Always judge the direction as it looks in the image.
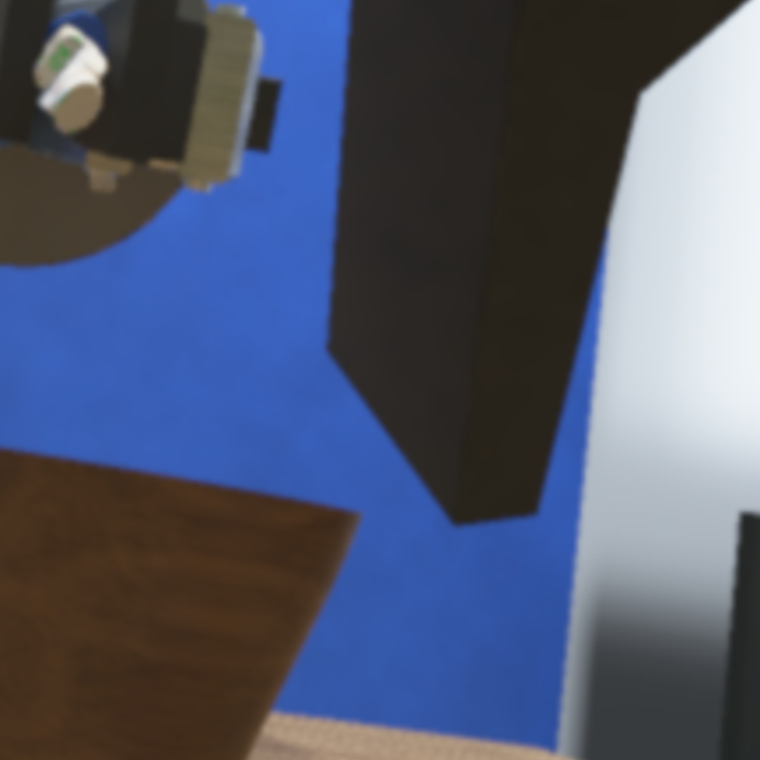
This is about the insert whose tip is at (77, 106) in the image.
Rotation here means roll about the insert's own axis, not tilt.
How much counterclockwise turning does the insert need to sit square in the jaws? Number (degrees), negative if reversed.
29
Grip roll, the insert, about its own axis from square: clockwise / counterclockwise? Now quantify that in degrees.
29 degrees clockwise
